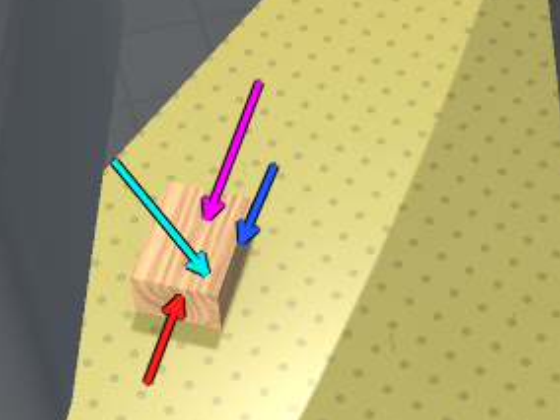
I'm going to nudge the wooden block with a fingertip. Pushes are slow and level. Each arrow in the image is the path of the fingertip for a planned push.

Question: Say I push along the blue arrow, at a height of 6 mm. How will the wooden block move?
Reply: It slides, and turns clockwise by about 25° (seen from above).
